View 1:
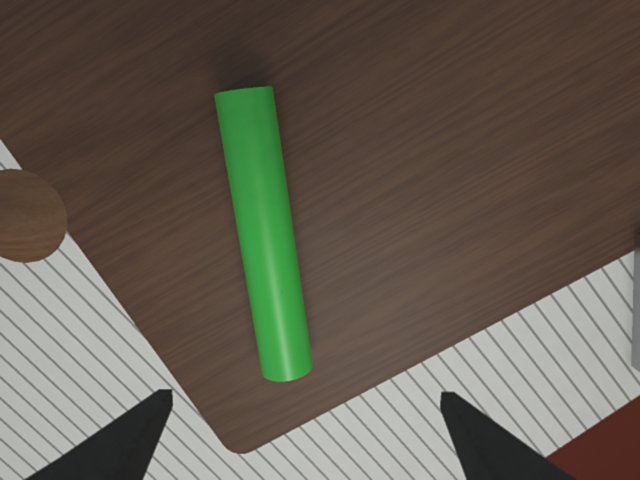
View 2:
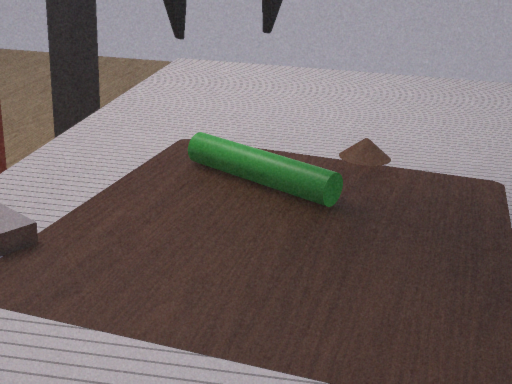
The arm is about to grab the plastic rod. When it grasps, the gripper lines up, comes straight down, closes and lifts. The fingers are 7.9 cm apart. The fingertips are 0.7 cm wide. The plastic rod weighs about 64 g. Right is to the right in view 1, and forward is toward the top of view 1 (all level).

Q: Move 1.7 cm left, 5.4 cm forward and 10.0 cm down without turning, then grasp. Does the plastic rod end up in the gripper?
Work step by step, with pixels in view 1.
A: Open fingertips: (185, 175) and (356, 178)
Their height above the table: 1.2 cm
Way in: clear.
The fingers overlap it by 1.4 cm from their tips.
Width at the pads: 2.5 cm
Once gripped, the pads press on it about 5° from head-on.
Weight: about 64 g
Center of mass: (267, 238), 3.0 cm horizontally from the middle of where it's gripped
The pads can hold that.
Answer: Yes

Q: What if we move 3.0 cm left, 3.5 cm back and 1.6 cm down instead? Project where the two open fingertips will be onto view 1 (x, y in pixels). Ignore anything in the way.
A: (104, 464) and (335, 465)

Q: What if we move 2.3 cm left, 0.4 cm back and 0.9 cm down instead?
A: (108, 394) and (361, 397)

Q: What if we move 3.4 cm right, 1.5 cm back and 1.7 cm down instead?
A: (291, 409) and (524, 410)

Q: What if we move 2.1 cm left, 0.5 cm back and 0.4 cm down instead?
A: (108, 404) and (368, 406)

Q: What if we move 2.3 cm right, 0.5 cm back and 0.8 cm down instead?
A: (255, 395) and (506, 398)

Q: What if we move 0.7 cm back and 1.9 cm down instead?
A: (190, 387) and (426, 389)

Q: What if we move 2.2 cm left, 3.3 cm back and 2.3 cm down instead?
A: (134, 445) and (357, 446)
